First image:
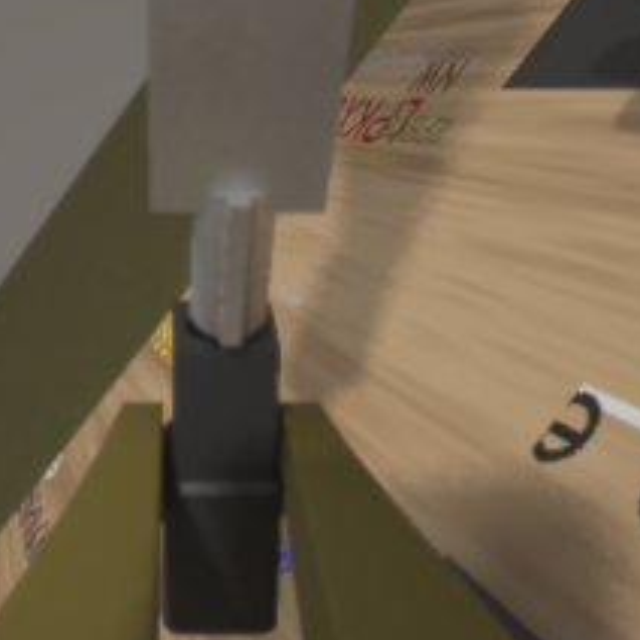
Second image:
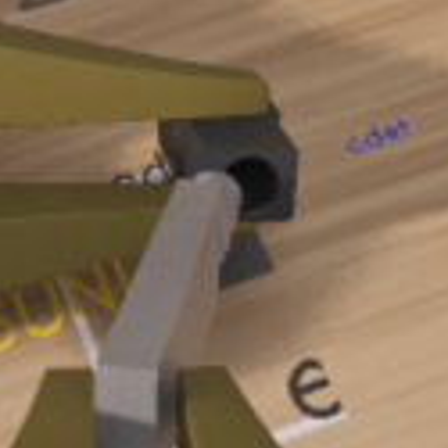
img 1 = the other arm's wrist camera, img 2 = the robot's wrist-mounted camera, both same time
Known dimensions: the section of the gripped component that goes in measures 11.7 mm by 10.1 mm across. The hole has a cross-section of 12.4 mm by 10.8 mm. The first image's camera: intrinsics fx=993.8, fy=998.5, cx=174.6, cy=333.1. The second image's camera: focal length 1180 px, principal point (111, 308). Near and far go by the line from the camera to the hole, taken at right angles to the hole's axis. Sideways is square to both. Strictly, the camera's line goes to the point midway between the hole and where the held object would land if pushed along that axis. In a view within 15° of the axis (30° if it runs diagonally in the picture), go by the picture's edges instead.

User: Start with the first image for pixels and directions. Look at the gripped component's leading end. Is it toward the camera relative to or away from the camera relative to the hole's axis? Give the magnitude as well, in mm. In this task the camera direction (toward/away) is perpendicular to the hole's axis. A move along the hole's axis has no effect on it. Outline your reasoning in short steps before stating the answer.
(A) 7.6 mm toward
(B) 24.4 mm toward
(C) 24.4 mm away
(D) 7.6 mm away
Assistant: The first image: tip at (228, 313), hole at (224, 325)
The second image: tip at (213, 197), hole at (249, 185)
Let g be the gap along the axis, d the offset away from the first image's camera, and s the offset to the right in the first image
s ≈ 0.5 mm
In the first image it looks 1.5 mm out along the axis: 0.91 g + 0.42 d = 1.5
In the second image it looks -6.5 mm across the axis (right is positive): 0.82 d - 0.57 s = -6.5
Solving: g = 5.1 mm, d = -7.6 mm
So: A

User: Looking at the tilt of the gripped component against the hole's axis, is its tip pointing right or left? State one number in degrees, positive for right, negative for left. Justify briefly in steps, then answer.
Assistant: Tip at (228, 313)
30 mm back along its center line: (241, 113)
If it were straight, that would be at (233, 84)
The difference has a component of 7.7 px right
At about 8.65 px/mm, that's 7.7 / 8.65 = 0.9 mm
Its tail end leans asin(0.9 / 30) = 2° that way, so its tip points left
So: -2

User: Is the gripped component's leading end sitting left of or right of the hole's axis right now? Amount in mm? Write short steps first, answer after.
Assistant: Tip at (228, 313), hole at (224, 325)
Gap along the axis ≈ 5.1 mm
Pushed straight in, it lands at (227, 348)
Its miss has a component of 3.5 px right
Scale that way ≈ 7.24 px/mm
Offset = 3.5 / 7.24 = 0.5 mm
So: right, 0.5 mm

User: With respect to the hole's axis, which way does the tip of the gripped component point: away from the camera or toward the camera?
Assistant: away

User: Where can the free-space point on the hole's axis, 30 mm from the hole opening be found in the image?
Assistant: (229, 112)

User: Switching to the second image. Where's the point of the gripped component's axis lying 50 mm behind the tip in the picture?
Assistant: (167, 324)

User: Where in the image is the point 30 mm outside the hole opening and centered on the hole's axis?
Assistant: (287, 250)

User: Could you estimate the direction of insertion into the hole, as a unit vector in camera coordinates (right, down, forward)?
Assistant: [-0.10, -0.44, 0.89]

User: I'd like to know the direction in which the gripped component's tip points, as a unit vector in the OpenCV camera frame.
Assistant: [0.21, -0.44, 0.87]

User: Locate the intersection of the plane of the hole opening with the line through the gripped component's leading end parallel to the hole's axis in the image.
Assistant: (208, 187)
